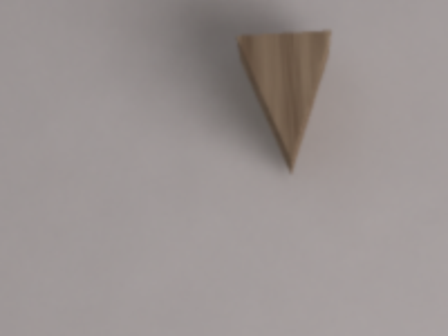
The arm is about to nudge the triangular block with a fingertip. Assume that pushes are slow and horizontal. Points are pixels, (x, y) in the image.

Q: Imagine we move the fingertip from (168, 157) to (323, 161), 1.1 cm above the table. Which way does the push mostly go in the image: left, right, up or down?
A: right

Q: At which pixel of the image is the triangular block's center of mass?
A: (286, 86)

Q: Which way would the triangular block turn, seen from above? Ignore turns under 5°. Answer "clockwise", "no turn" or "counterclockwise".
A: counterclockwise
